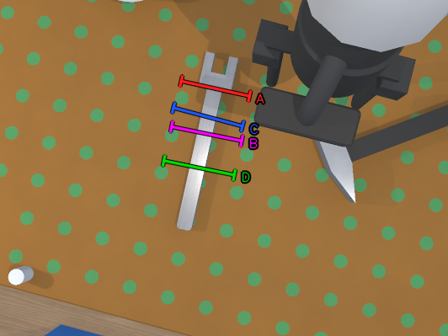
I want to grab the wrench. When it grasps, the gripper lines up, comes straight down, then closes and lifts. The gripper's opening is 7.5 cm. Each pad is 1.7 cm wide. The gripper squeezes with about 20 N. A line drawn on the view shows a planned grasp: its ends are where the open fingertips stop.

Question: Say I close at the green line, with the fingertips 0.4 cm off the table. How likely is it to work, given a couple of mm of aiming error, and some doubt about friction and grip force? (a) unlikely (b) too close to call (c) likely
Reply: c
